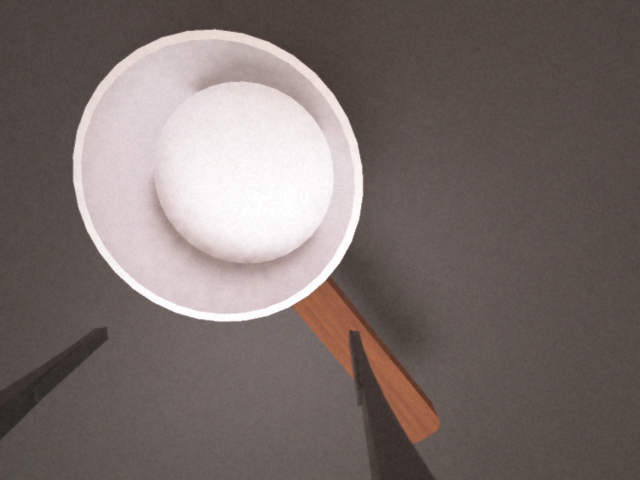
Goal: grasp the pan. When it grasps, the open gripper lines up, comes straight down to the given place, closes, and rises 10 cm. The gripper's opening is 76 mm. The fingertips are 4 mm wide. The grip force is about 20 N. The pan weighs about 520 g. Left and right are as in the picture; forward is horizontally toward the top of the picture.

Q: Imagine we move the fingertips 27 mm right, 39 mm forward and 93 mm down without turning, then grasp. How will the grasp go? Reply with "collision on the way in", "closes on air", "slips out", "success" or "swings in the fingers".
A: success
